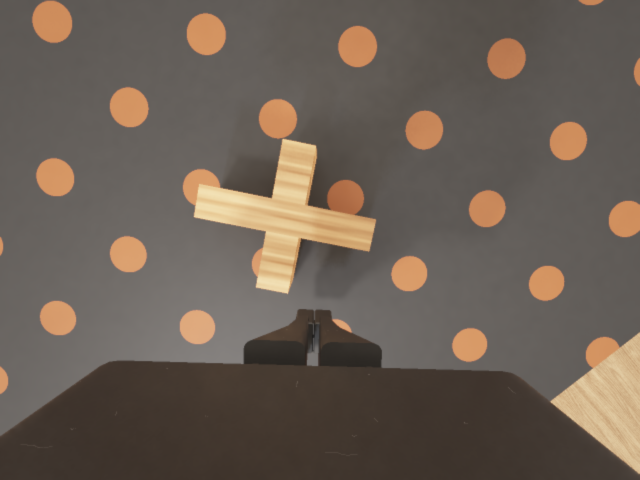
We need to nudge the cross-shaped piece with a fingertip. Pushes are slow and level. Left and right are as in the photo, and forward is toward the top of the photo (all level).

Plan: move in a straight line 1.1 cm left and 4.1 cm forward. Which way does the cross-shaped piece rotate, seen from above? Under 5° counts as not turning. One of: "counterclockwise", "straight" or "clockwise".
clockwise

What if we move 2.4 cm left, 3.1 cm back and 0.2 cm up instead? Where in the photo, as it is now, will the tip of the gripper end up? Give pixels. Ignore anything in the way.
(269, 381)

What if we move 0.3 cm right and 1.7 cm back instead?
(320, 354)

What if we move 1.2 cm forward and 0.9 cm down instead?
(314, 295)

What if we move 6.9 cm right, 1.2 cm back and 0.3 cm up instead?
(444, 346)
